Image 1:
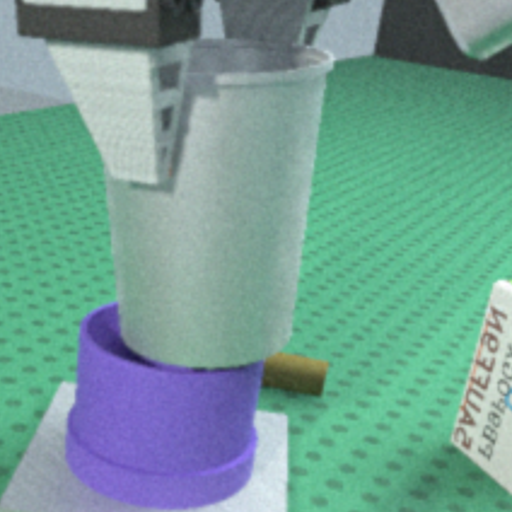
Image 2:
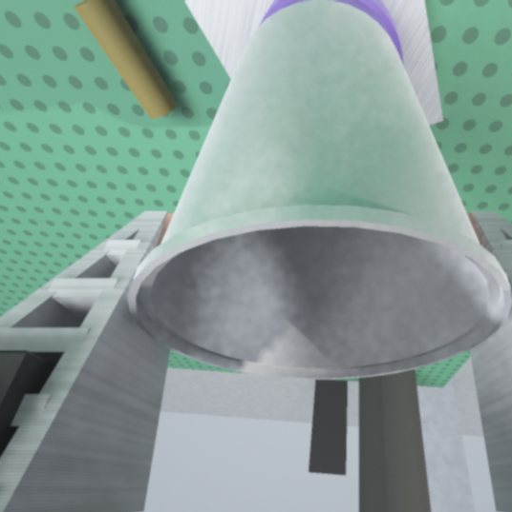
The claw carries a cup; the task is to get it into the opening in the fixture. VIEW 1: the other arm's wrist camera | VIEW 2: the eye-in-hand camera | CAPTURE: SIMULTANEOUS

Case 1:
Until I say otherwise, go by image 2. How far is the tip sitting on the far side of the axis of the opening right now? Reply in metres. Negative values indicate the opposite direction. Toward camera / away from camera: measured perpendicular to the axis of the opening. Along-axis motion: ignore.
-0.0100

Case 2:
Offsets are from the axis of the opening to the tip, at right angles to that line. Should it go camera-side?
No.

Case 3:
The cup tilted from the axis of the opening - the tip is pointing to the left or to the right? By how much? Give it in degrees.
left, 4.6 degrees

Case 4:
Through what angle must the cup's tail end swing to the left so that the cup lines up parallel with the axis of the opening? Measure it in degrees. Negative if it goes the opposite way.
4.6

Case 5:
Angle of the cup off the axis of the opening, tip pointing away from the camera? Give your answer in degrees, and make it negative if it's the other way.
-4.2
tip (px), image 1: [205, 329]
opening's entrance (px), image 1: [173, 332]
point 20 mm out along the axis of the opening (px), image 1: [181, 267]
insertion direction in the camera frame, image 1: [-0.11, 0.89, 0.44]
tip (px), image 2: [320, 95]
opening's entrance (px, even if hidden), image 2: [320, 120]
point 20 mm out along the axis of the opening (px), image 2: [315, 156]
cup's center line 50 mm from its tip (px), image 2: [320, 227]
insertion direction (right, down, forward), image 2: [0.07, -0.77, 0.63]
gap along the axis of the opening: 0.0041 m
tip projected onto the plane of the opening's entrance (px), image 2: [320, 89]
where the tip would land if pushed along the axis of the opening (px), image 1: [203, 343]
